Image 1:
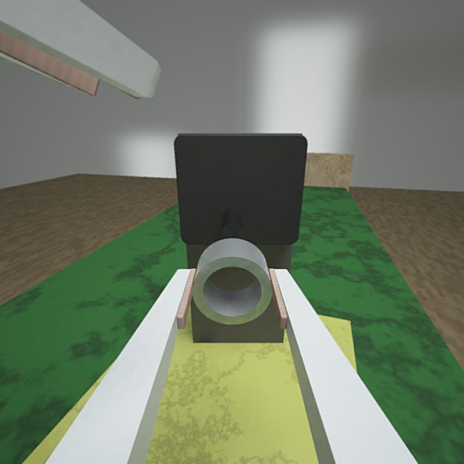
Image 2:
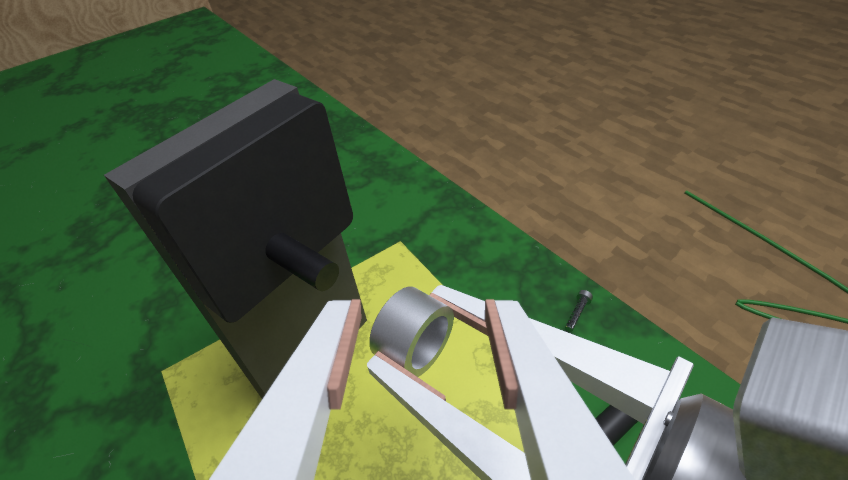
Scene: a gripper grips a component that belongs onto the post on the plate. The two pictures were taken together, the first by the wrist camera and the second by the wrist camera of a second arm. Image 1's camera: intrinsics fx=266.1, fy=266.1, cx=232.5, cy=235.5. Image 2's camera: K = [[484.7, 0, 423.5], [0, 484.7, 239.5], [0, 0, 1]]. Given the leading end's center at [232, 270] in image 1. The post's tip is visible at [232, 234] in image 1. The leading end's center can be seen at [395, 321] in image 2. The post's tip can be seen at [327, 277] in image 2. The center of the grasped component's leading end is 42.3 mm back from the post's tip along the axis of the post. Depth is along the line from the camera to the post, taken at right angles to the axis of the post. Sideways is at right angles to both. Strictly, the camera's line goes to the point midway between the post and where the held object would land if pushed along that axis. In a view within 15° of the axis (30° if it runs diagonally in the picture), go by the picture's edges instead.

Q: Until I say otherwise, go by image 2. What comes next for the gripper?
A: It's lined up and straight, so guide it straight on.
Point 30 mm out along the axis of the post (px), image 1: [232, 255]
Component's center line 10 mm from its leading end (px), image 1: [232, 280]
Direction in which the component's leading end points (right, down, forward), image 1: [0.00, -0.38, 0.93]
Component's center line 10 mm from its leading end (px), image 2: [413, 332]
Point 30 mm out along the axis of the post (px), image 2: [374, 305]
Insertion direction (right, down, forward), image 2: [-0.79, -0.39, 0.48]
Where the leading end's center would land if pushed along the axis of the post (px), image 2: [328, 279]
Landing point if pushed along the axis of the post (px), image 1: [232, 237]
